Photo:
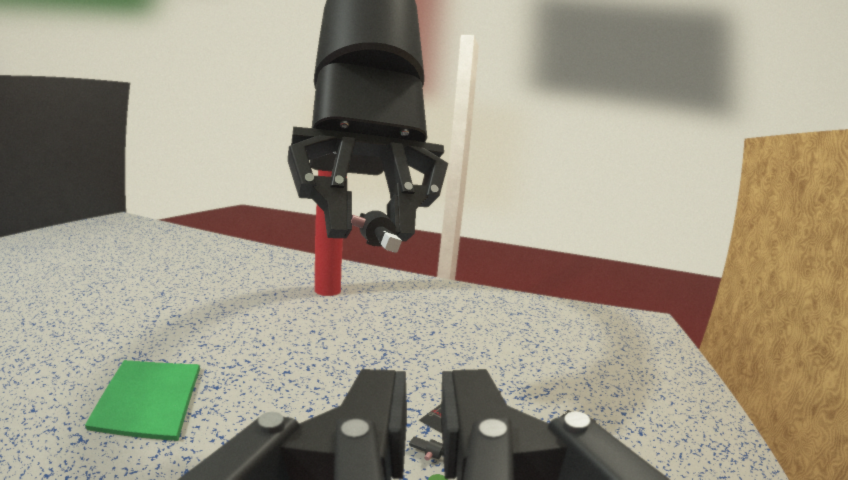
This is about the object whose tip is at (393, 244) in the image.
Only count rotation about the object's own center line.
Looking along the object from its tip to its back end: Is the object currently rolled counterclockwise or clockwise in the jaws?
clockwise
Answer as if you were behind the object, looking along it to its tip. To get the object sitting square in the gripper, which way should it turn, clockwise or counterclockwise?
clockwise
